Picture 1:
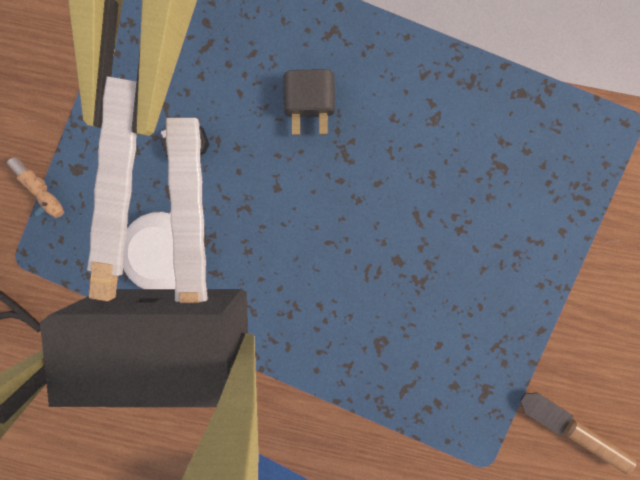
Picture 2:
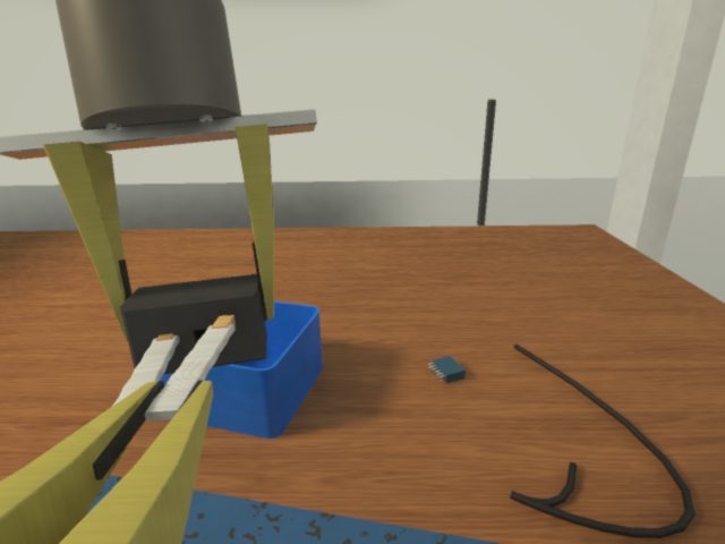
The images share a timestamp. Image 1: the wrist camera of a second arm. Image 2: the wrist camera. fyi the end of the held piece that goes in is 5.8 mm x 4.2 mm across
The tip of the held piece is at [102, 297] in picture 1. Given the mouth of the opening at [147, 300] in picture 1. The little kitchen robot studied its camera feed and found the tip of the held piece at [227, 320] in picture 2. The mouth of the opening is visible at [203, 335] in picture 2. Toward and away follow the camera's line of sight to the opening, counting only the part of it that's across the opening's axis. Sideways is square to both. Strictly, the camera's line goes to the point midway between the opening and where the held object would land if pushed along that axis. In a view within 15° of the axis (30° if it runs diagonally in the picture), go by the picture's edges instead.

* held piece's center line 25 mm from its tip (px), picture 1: [110, 215]
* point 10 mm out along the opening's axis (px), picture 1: [145, 269]
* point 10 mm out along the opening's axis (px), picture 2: [199, 345]
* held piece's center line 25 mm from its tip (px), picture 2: [208, 348]
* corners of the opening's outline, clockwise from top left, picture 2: [193, 330], [210, 328], [212, 340], [195, 342]
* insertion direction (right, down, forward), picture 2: [-0.19, -0.26, 0.95]
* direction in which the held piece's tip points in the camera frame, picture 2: [-0.02, -0.29, 0.96]
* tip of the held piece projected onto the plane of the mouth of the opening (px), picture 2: [228, 317]
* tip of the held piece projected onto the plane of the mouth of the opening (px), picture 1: [103, 306]

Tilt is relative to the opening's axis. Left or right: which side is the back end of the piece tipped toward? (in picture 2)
Left

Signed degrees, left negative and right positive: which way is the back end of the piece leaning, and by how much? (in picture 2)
-9°

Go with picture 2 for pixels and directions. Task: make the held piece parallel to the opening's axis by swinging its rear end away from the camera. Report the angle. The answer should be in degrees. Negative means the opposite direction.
-5

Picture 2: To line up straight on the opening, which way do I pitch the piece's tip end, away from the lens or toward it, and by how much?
Away from the lens, 5°

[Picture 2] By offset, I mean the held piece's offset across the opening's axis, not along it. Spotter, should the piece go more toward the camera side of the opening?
No

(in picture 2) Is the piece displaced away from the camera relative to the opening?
No
